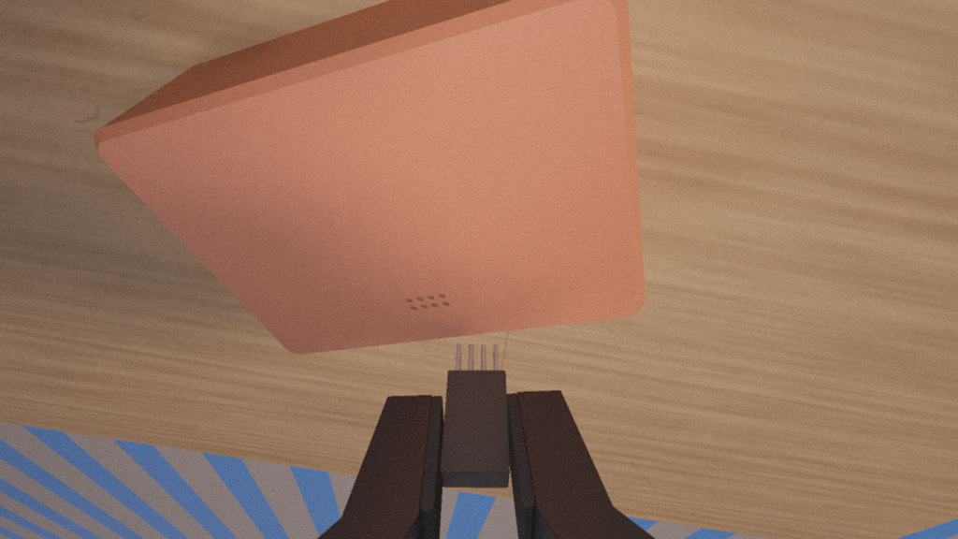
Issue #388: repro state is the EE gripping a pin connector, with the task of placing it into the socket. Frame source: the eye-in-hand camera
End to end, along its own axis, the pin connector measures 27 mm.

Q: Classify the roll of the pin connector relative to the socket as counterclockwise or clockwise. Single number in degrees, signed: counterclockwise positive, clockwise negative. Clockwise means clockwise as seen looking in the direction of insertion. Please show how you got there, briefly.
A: Across its tip, its midline runs from (457, 348) to (497, 349)
Matched to the socket, that would run from (458, 352) to (496, 345)
So it's rolled about 16° clockwise
So: -16
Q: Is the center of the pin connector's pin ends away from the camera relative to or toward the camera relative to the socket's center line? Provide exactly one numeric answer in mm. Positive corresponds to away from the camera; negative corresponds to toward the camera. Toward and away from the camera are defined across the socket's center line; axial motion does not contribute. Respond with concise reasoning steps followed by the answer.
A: Tip at (477, 348), socket at (427, 302)
Gap along the axis ≈ 8.5 mm
Pushed straight in, it lands at (480, 317)
Its miss has a component of 6.0 px away from the camera
Scale that way ≈ 2.92 px/mm
Offset = 6.0 / 2.92 = 2.1 mm
So: 2.1
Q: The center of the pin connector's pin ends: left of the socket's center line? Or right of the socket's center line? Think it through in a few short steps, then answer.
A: Tip at (477, 348), socket at (427, 302)
Gap along the axis ≈ 8.5 mm
Pushed straight in, it lands at (480, 317)
Its miss has a component of 55.2 px right
Scale that way ≈ 4.53 px/mm
Offset = 55.2 / 4.53 = 12.2 mm
So: Right
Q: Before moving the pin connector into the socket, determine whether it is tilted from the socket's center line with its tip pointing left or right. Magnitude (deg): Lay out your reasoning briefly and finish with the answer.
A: Tip at (477, 348)
20 mm back along its center line: (475, 441)
If it were straight, that would be at (467, 441)
The difference has a component of 7.9 px right
At about 5.64 px/mm, that's 7.9 / 5.64 = 1.4 mm
Its back end leans asin(1.4 / 20) = 4° that way, so its tip points left
So: Left, 4°
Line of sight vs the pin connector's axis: 53°
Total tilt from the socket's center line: 4°
